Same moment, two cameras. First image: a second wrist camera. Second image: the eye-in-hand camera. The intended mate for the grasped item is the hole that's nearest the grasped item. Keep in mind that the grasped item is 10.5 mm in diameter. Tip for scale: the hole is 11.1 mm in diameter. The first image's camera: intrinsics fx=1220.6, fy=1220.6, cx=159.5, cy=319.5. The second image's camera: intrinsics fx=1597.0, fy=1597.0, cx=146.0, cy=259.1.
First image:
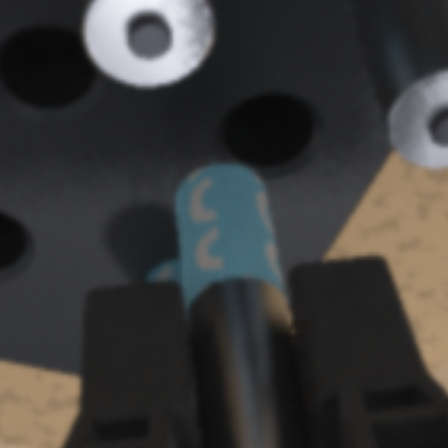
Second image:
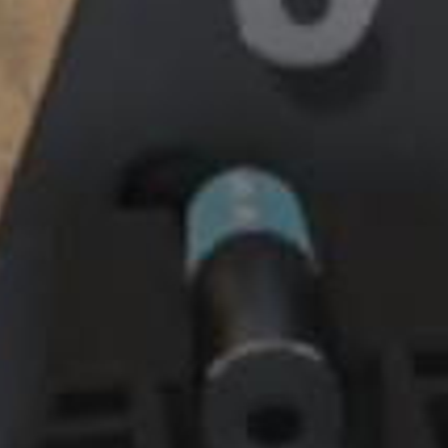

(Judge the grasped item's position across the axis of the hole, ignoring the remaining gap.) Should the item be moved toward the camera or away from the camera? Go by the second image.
away from the camera
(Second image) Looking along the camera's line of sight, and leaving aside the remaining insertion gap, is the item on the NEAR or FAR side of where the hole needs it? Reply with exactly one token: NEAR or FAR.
NEAR
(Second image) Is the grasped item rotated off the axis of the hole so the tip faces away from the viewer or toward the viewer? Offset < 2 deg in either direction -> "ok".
ok
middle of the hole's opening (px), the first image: [269, 137]
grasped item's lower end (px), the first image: [220, 197]
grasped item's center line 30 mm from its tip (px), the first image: [249, 394]
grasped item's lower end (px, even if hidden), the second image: [244, 223]
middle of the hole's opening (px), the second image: [172, 210]
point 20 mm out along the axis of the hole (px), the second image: [172, 275]
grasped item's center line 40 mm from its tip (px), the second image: [269, 393]
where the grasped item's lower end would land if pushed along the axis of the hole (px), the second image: [240, 196]
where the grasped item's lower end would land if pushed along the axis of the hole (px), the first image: [213, 148]
